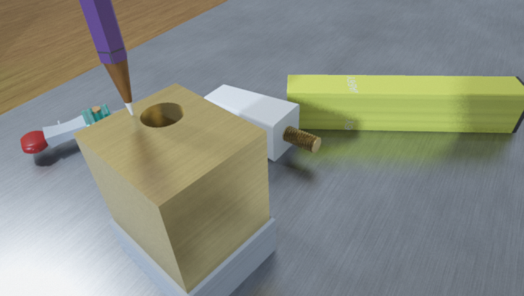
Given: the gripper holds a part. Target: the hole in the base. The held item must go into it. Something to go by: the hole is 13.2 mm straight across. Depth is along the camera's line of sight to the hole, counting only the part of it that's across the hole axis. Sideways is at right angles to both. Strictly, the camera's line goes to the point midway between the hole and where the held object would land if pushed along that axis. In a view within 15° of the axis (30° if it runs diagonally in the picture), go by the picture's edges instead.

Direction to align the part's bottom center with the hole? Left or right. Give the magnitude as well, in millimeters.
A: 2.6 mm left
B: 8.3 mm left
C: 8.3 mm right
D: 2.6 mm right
C
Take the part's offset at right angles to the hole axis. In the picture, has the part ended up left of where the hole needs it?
Yes
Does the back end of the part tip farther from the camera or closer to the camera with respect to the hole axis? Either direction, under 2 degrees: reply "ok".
ok
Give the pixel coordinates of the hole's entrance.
[162, 114]
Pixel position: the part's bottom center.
[132, 114]
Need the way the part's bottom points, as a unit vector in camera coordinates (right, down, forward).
[0.04, 0.76, 0.65]
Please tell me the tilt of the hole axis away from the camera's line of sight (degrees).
57
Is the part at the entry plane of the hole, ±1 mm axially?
Yes
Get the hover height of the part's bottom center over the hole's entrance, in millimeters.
0.4
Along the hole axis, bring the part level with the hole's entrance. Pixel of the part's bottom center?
[132, 115]
